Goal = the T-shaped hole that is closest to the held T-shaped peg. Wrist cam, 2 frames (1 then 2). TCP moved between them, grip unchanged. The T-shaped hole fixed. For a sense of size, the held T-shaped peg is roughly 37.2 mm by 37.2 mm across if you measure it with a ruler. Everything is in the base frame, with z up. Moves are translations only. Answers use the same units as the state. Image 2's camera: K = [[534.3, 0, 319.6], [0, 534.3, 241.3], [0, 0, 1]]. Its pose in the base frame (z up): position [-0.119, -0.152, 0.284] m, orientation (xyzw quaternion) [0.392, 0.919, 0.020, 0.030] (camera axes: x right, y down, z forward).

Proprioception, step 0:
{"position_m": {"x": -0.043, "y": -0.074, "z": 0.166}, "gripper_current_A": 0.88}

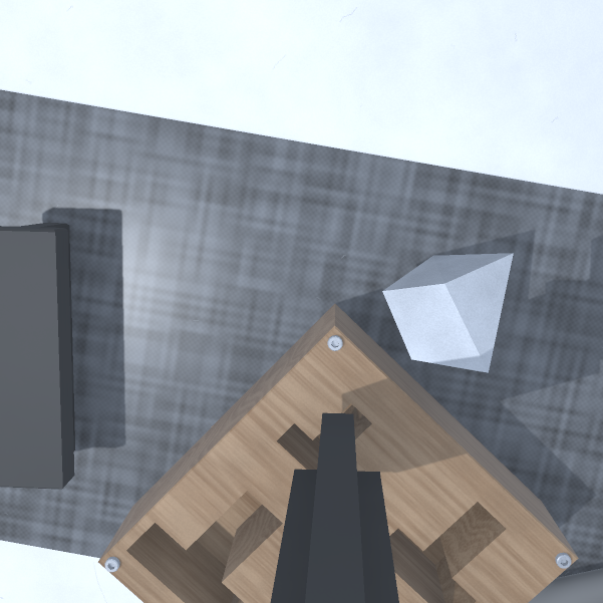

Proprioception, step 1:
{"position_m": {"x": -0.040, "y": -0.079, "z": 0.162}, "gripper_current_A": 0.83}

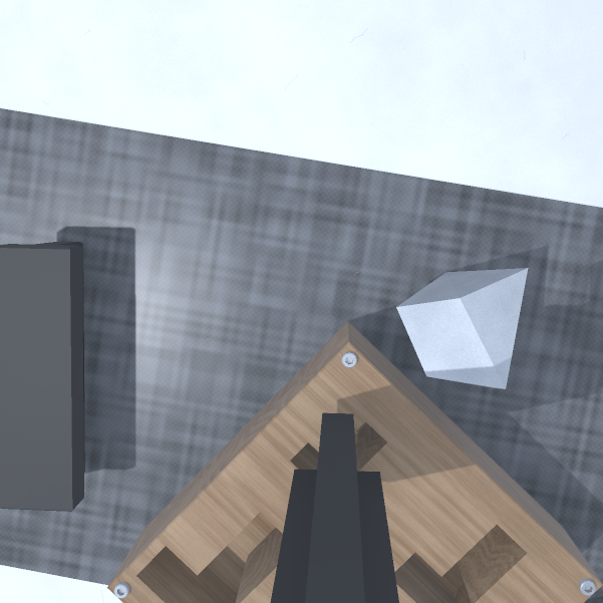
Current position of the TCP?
{"x": -0.040, "y": -0.079, "z": 0.162}

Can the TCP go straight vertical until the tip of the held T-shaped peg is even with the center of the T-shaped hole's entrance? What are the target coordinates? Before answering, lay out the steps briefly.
Now at {"x": -0.040, "y": -0.079, "z": 0.162}
Move by {"x": 0.000, "y": 0.000, "z": -0.010}
x: -0.040 + 0.000 = -0.040
y: -0.079 + 0.000 = -0.079
z: 0.162 - 0.010 = 0.152
Answer: {"x": -0.040, "y": -0.079, "z": 0.152}
